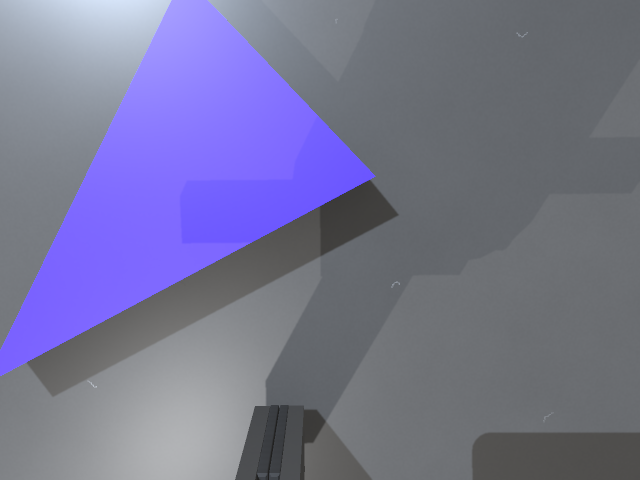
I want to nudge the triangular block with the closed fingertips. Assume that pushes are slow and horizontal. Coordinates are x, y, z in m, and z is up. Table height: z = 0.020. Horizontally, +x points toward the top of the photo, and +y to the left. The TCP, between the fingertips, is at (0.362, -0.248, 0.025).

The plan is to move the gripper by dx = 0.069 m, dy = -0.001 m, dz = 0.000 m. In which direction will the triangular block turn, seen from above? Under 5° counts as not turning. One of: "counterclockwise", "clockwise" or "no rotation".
counterclockwise

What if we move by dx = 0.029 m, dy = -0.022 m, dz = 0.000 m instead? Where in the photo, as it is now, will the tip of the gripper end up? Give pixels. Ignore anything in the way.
(365, 330)
